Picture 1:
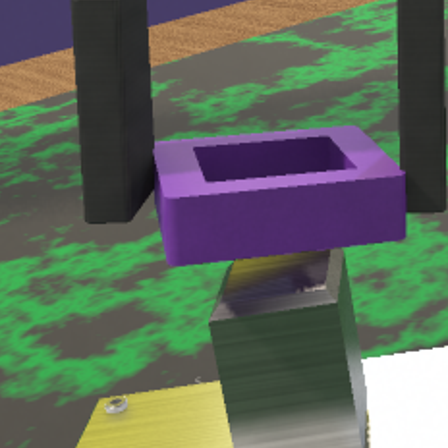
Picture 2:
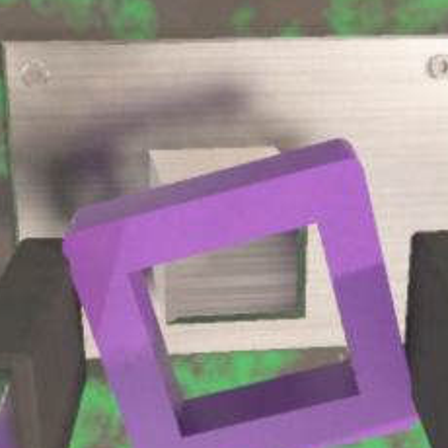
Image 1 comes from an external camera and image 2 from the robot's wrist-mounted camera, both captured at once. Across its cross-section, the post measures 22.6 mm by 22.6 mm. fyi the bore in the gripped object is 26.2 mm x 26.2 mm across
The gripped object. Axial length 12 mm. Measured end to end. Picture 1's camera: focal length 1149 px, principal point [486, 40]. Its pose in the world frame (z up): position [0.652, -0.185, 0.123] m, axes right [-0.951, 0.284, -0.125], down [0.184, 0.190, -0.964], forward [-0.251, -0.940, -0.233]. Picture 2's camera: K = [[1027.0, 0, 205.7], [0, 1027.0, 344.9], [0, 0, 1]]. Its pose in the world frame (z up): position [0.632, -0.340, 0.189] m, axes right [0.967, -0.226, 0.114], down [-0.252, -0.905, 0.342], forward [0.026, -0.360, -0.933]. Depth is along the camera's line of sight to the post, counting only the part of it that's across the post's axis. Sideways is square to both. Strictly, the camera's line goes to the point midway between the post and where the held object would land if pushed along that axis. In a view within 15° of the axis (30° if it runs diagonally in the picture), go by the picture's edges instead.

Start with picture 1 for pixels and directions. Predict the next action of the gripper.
Tilt the gripped object's rear end 8° left and 3° toward the camera, pivoting on its leading end. Roll it 15° clockwise, as seen from its rear end. Shift the gripped object 5 mm toward the camera. Then push it straight on.
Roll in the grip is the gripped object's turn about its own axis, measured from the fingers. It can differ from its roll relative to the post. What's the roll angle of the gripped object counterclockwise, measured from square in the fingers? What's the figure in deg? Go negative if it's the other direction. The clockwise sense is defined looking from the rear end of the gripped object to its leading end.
14
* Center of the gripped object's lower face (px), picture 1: [274, 219]
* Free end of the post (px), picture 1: [277, 274]
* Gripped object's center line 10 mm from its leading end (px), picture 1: [272, 166]
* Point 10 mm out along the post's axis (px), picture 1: [268, 223]
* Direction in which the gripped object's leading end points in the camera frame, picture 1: [0.01, 0.99, 0.15]
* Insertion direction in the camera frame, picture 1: [0.12, 0.96, 0.23]
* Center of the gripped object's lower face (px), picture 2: [244, 303]
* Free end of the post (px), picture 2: [237, 256]
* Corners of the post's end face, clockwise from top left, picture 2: [176, 199], [298, 195], [295, 311], [179, 316]
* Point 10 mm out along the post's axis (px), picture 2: [247, 274]
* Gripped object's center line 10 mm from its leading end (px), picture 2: [246, 330]
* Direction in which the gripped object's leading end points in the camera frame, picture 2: [0.01, -0.41, 0.91]
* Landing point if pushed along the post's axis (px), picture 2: [235, 285]
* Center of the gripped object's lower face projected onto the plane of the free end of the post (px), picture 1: [282, 263]
